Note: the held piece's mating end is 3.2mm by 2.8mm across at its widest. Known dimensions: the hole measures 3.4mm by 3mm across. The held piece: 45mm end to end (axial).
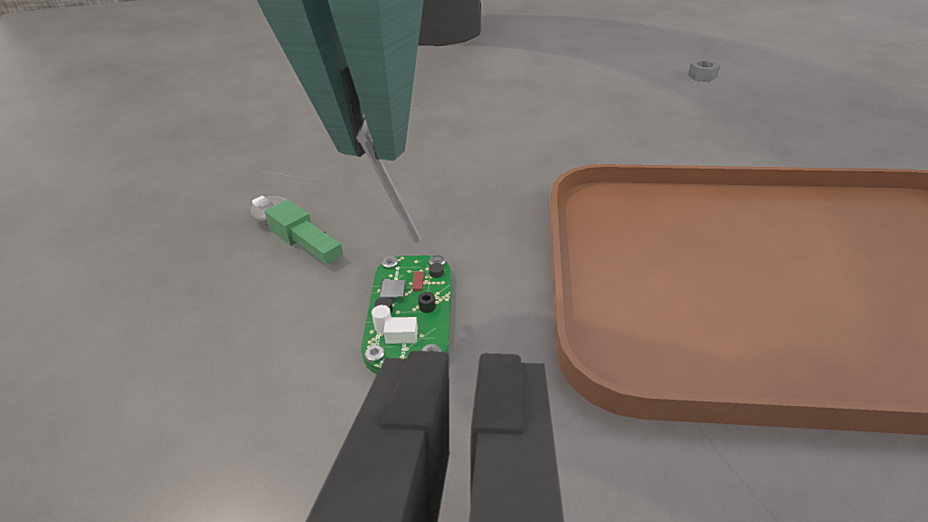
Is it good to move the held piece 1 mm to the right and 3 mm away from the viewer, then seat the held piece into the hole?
No. That move goes the wrong way. Tilt the held piece's top 16.3° to the right and 2.4° away from the viewer, pivoting on its tip. Twist it 4.8° anticlockwise, as seen from its top. Shift the held piece 1 mm to the right and 3 mm toward the viewer. Then slide it straight in.
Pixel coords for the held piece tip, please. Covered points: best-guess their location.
(417, 240)
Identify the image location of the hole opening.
(426, 297)
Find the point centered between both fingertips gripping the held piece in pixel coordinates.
(371, 155)
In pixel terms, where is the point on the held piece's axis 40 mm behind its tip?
(367, 145)
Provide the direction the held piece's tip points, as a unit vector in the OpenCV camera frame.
[0.30, 0.68, 0.67]
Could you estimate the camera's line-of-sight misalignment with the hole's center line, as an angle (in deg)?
46.5°
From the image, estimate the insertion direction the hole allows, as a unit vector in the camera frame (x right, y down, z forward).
[0.03, 0.77, 0.64]
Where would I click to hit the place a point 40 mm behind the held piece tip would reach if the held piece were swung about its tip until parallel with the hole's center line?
(404, 134)
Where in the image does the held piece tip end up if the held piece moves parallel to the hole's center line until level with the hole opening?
(423, 292)
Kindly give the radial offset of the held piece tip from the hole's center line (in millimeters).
3 mm
